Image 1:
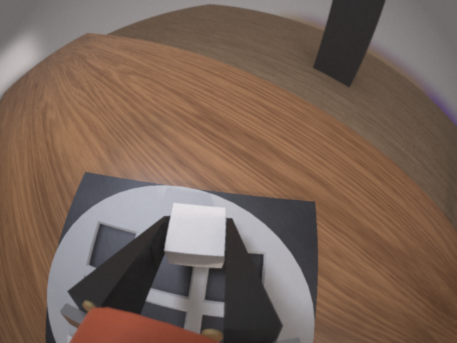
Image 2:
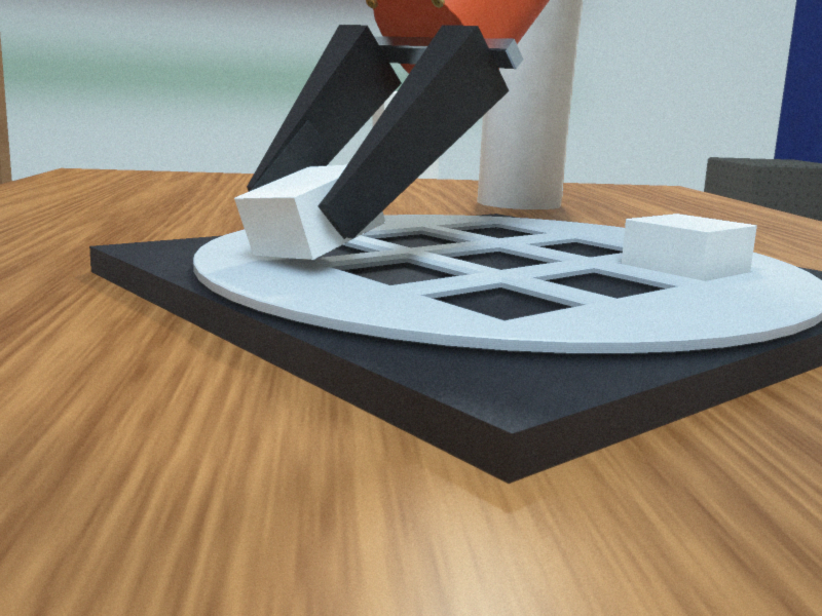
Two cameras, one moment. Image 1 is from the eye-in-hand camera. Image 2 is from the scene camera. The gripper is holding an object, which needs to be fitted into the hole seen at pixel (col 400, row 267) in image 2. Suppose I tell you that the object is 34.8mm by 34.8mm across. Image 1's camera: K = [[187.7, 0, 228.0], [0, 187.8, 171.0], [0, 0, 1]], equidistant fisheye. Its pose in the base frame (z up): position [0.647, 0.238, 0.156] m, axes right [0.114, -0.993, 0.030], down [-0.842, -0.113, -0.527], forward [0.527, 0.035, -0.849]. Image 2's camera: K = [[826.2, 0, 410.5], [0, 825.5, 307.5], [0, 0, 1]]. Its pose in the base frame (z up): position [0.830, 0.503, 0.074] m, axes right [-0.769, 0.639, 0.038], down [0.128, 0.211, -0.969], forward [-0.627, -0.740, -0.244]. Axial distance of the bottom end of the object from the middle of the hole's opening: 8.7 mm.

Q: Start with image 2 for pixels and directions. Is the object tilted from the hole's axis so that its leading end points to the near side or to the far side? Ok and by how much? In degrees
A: Far side, 6°
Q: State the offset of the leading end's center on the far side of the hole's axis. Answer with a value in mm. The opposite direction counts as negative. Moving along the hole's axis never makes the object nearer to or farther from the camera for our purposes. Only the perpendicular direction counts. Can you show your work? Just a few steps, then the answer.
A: Image 2: leading end at [319, 239], hole at [400, 267]
Image 1: leading end at [196, 243], hole at [166, 266]
Let g be the gap along the axis, d the offset away from image 2's camera, and s the offset to the right in image 2
s ≈ -29.0 mm
In image 2 it looks 9.1 mm out along the axis: 0.98 g + 0.2 d + 0.01 s = 9.1
In image 1 it looks -17.9 mm out along the axis: 0.28 g - 0.77 d + 0.58 s = -17.9
Solving: g = 8.7 mm, d = 4.5 mm
Answer: +4.5
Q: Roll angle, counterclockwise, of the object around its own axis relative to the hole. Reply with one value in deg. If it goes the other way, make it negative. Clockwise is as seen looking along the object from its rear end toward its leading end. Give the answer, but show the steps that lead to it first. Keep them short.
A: Across its leading end, its midline runs from [282, 257] to [353, 222]
Matched to the hole, that would run from [279, 257] to [356, 222]
So it's rolled about 6° counterclockwise
Answer: +6
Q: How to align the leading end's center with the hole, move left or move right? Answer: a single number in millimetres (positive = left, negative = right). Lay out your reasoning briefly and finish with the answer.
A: Leading end at [319, 239], hole at [400, 267]
Gap along the axis ≈ 8.7 mm
Pushed straight in, it lands at [319, 263]
Its miss has a component of 81.1 px left
Scale that way ≈ 2.79 px/mm
Offset = 81.1 / 2.79 = 29.1 mm
Answer: -29.1
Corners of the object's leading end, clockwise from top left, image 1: [175, 220], [221, 224], [221, 268], [168, 263]
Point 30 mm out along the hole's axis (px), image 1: [152, 263]
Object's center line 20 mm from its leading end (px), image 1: [197, 229]
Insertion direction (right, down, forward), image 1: [-0.03, 0.53, 0.85]
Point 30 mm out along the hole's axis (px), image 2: [402, 183]
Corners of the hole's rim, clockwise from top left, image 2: [323, 263], [407, 253], [478, 272], [391, 284]
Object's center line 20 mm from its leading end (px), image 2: [303, 185]
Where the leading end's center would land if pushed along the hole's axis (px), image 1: [198, 245]
